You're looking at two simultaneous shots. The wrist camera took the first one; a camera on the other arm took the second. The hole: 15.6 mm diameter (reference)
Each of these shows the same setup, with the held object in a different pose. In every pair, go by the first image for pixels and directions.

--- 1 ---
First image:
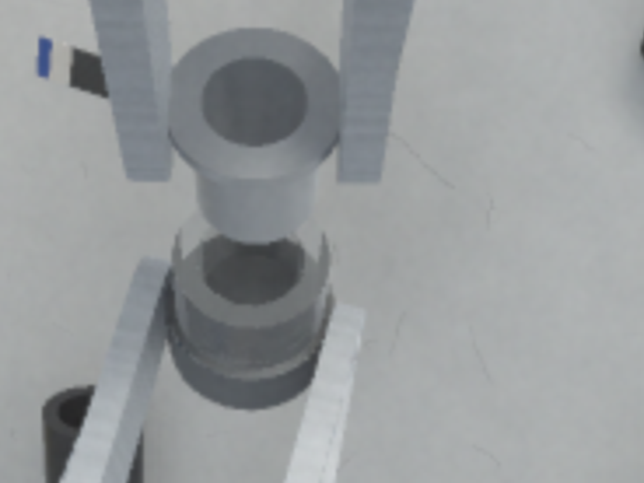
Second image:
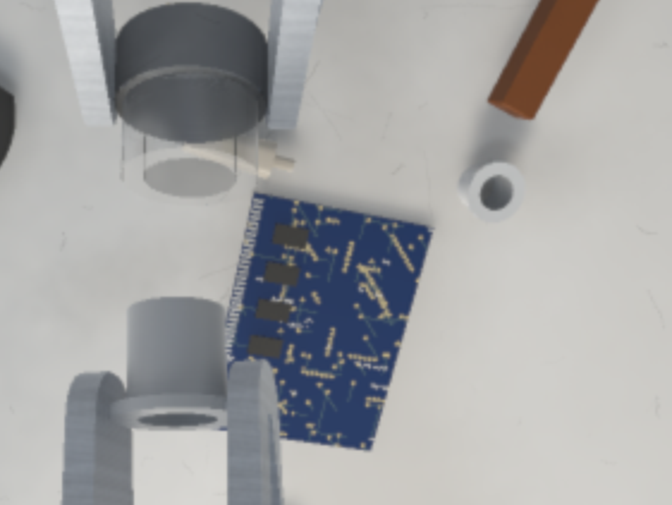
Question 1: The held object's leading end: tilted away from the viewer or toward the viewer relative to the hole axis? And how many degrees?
toward, 0.1 deg
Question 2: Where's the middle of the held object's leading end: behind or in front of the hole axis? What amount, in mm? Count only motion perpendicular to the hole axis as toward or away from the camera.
in front, 5 mm
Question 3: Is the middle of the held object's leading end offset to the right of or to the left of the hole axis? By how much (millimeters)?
0 mm
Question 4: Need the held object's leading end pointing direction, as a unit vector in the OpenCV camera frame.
[-0.01, 0.32, 0.95]

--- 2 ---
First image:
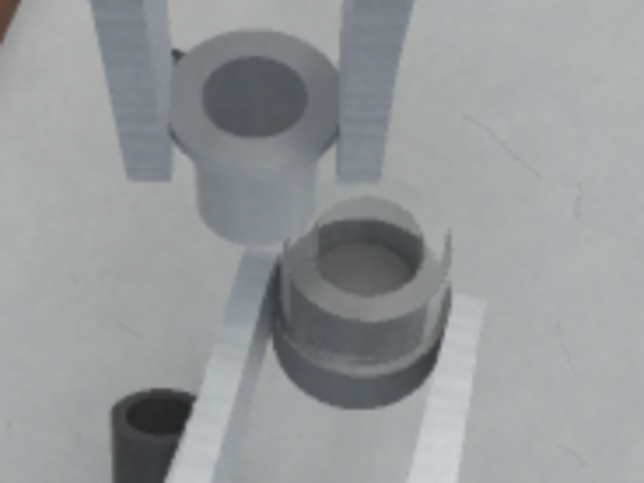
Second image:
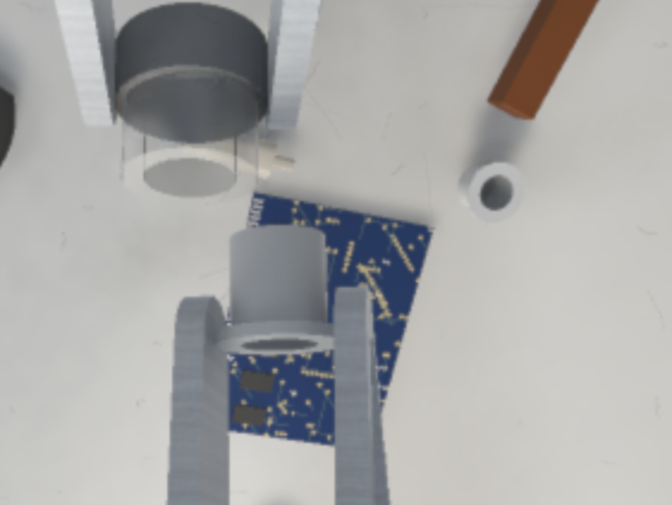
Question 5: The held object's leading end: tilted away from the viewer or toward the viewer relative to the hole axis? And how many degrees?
toward, 5.3 deg
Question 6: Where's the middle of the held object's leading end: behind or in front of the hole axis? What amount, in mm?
in front, 1 mm
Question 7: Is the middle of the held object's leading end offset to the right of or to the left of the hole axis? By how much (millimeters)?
left, 15 mm
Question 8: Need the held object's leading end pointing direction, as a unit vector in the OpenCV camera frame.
[-0.01, 0.41, 0.91]

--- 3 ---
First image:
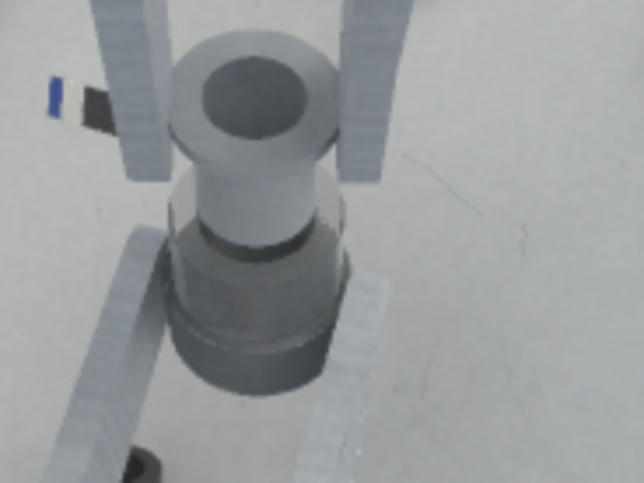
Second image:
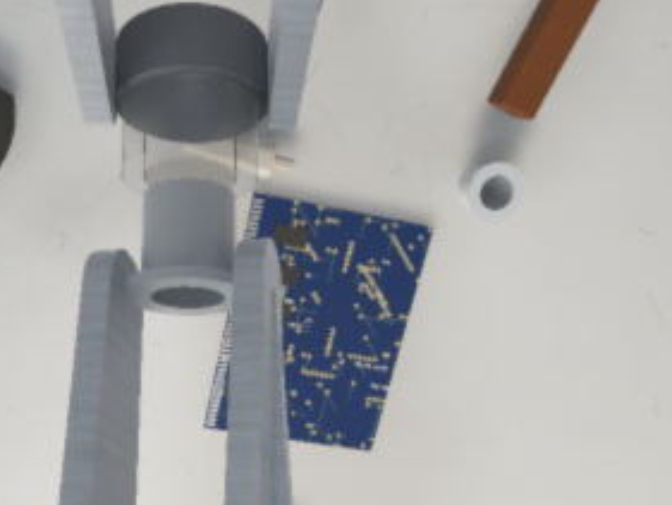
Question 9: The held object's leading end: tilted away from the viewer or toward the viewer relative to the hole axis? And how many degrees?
0.0 deg
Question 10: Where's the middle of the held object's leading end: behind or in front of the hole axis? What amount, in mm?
0 mm
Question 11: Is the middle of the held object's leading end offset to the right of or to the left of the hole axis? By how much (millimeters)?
0 mm
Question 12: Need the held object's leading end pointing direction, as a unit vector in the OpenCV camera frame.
[-0.01, 0.40, 0.92]
